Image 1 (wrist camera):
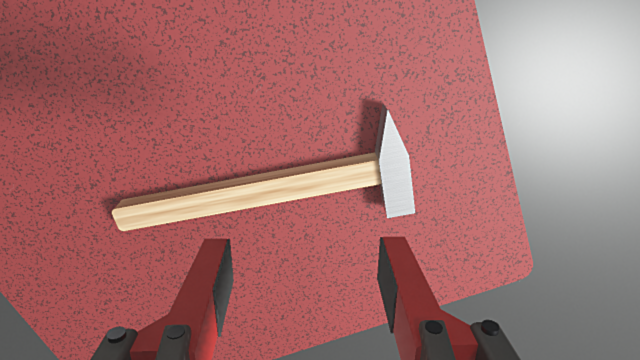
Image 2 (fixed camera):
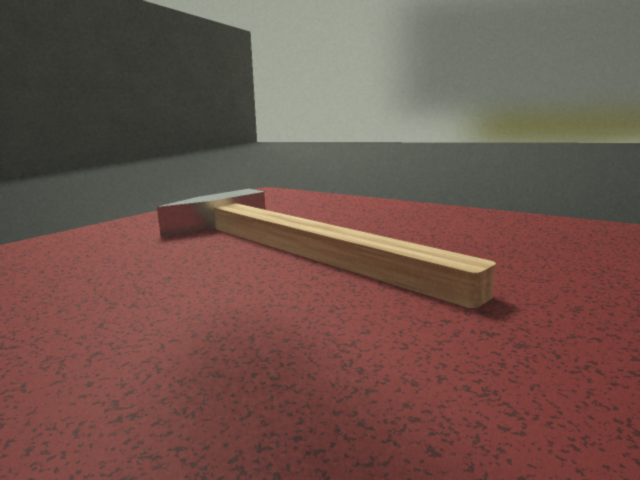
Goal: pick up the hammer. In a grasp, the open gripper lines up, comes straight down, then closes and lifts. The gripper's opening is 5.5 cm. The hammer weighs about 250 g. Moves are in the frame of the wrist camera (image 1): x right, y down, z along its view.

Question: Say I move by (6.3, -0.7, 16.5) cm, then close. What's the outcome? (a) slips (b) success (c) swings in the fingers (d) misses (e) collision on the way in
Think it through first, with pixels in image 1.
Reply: Open fingertips: (359, 209) and (432, 209)
Their height above the table: 1.3 cm
Way in: clear.
The fingers overlap it by 0.8 cm from their tips.
Width at the pads: 2.1 cm
Once gripped, the pads press on it about 5° from head-on.
Weight: about 250 g
Center of mass: (372, 173), 3.3 cm horizontally from the middle of where it's gripped
The pads can hold that.
Answer: b

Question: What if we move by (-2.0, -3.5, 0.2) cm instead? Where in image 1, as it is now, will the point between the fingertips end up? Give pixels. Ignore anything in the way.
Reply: (252, 165)

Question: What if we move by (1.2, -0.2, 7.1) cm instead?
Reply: (332, 231)

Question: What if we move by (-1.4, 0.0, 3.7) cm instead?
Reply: (278, 244)

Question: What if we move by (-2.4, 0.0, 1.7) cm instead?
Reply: (249, 251)

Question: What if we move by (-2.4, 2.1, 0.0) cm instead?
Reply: (242, 314)

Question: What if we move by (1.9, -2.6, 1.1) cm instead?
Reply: (354, 189)

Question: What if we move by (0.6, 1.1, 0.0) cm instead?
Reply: (322, 287)
